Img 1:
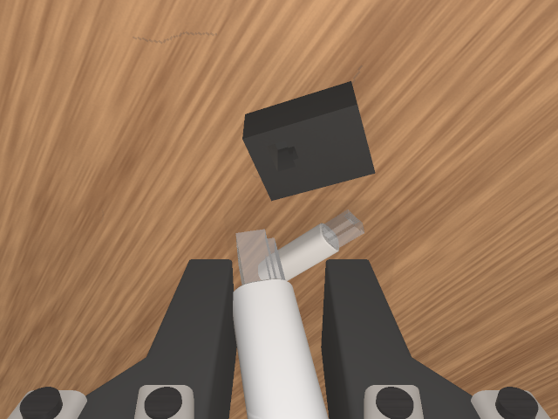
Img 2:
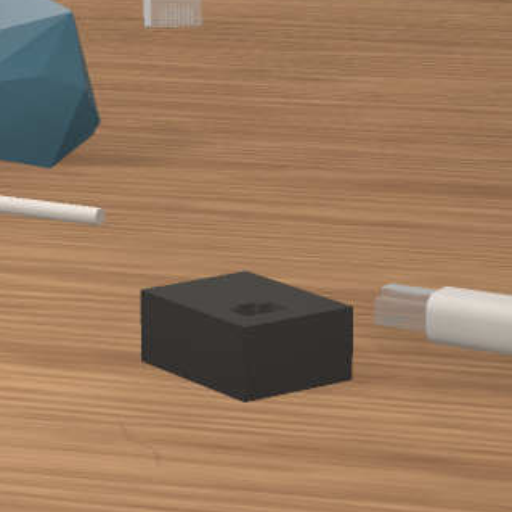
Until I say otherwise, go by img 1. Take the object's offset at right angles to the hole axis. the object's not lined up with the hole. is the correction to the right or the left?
to the right
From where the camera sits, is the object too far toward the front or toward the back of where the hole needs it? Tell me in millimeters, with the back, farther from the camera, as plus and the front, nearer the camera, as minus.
-21.8 mm
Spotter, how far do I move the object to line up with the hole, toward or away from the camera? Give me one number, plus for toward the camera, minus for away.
-21.8 mm
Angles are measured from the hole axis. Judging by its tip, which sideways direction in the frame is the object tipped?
Left
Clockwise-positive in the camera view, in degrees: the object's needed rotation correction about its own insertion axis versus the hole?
-19°
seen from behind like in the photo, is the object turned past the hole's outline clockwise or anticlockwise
clockwise
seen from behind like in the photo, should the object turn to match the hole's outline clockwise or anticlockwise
anticlockwise
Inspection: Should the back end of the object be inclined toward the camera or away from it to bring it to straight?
The back end should be inclined 2° toward the camera.
